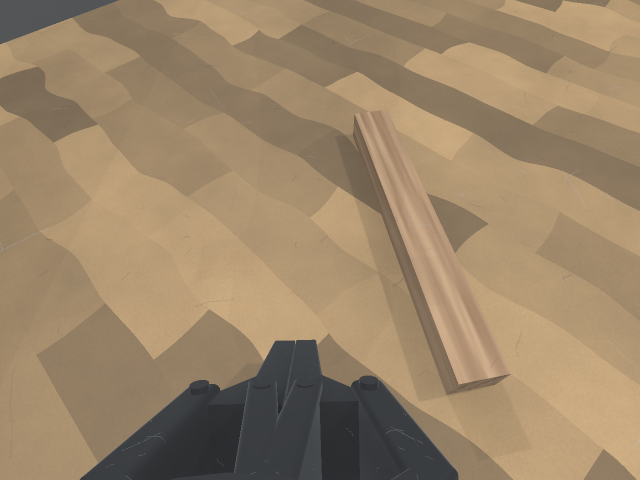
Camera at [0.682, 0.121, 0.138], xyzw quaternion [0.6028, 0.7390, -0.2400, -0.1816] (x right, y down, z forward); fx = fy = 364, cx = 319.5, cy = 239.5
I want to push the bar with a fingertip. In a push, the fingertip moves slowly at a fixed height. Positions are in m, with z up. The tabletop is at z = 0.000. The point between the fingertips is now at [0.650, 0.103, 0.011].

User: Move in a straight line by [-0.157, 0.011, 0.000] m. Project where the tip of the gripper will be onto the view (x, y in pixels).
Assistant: [380, 101]

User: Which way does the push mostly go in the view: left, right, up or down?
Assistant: up

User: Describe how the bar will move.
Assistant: It slides, and turns clockwise by about 15° (seen from above).
